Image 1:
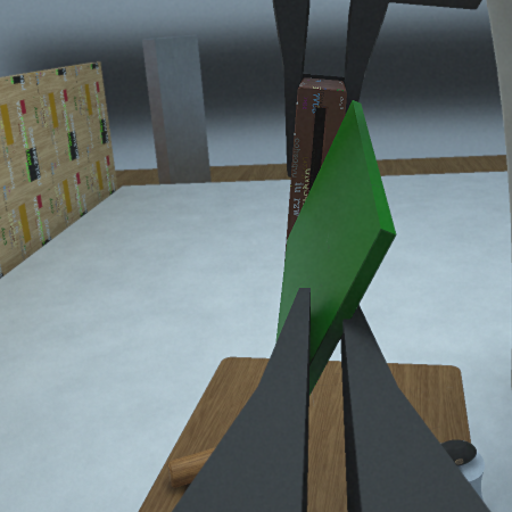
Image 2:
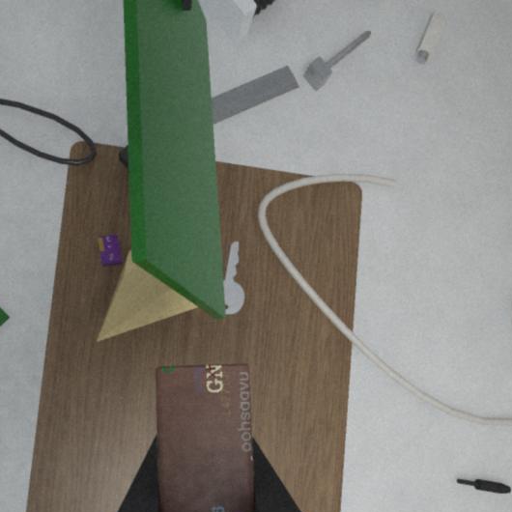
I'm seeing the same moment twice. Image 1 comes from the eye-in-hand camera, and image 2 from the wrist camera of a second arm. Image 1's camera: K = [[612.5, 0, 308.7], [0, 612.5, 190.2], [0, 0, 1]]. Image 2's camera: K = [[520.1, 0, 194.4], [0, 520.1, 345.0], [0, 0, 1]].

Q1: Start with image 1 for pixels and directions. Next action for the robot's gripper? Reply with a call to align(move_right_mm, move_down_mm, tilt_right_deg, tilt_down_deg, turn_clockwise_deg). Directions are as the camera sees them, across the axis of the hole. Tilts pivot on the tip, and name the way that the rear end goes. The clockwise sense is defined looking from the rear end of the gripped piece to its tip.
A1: align(-3.0, 7.3, -1, -7, -19)

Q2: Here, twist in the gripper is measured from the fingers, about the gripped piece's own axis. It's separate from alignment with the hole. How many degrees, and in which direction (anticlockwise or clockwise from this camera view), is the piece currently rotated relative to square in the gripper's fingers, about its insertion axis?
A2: 24°, clockwise

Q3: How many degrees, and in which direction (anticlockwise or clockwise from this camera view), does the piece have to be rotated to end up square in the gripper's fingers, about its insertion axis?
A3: 24°, anticlockwise
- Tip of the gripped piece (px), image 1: (322, 174)
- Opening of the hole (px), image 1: (314, 182)
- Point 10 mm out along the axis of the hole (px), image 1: (313, 189)
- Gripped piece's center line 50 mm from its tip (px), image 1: (323, 239)
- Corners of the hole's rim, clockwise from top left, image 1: (315, 107), (326, 108), (313, 253), (303, 252)
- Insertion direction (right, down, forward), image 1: [0.03, -0.26, 0.97]
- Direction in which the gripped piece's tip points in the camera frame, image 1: [0.02, -0.37, 0.93]
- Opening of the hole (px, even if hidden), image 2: (200, 368)
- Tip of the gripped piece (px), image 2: (188, 295)
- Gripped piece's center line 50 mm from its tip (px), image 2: (178, 106)
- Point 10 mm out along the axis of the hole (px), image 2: (199, 329)
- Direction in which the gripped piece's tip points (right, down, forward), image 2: [0.05, 0.98, -0.18]
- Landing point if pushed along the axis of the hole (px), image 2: (190, 368)
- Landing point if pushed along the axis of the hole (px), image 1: (322, 163)
